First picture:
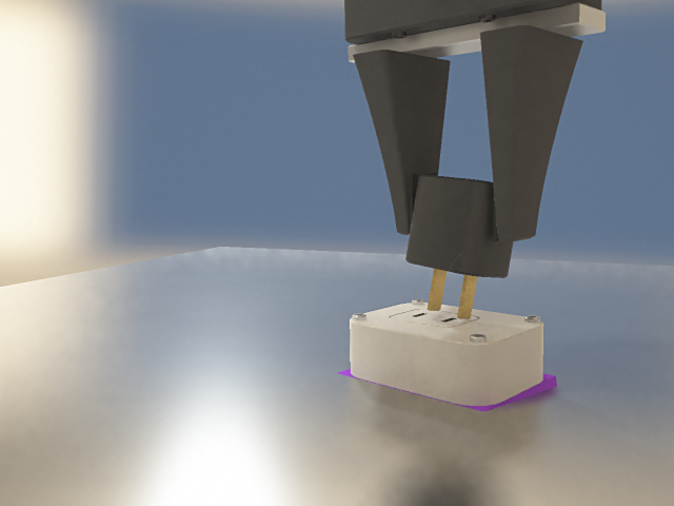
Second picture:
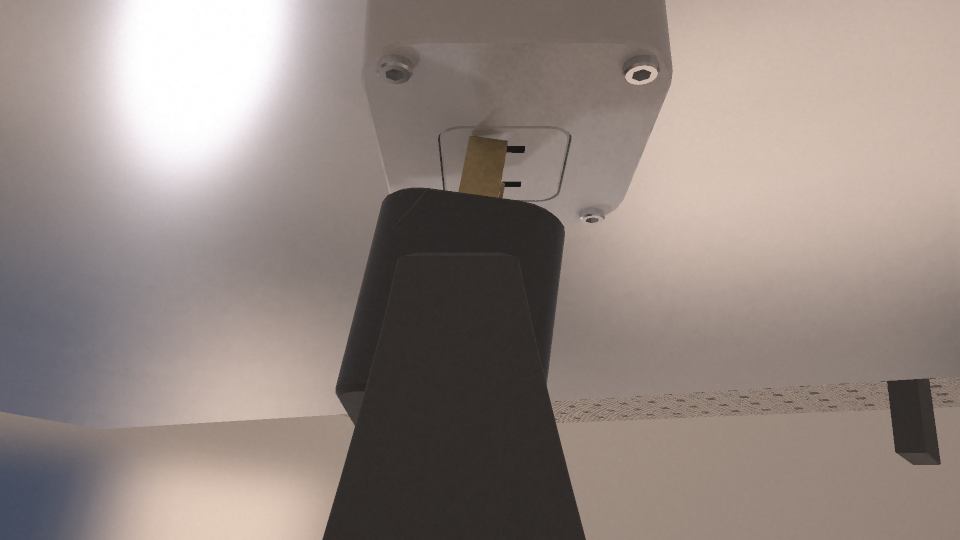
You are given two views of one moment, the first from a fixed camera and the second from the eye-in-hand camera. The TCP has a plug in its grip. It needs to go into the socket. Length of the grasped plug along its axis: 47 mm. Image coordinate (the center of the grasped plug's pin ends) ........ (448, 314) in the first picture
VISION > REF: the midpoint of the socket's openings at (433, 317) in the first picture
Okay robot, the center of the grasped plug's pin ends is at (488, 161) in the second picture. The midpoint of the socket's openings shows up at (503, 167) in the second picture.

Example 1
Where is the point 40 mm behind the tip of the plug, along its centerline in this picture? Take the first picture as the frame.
(467, 201)
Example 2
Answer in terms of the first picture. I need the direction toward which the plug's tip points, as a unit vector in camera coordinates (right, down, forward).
[-0.15, 0.99, 0.07]
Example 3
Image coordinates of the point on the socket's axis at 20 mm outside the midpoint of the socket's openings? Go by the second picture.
(504, 273)
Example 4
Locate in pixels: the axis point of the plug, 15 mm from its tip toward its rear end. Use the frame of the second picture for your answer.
(474, 237)
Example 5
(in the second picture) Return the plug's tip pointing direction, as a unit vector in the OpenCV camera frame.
[0.15, -0.89, 0.43]
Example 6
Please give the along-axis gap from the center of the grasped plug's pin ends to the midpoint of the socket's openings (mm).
1.2 mm
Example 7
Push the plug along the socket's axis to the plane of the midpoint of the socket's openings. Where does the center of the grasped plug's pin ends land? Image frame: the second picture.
(488, 155)
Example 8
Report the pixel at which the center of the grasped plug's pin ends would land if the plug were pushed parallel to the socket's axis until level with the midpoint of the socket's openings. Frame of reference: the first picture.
(448, 317)
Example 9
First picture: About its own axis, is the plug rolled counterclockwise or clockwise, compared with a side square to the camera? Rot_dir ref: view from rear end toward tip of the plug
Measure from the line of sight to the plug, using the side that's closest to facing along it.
Clockwise
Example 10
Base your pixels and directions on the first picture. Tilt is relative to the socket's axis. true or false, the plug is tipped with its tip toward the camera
true
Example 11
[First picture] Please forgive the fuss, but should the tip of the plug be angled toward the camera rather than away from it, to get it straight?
No
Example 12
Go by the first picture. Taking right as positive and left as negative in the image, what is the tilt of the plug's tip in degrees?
-9.2°
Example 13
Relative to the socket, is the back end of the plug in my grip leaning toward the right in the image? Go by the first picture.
Yes
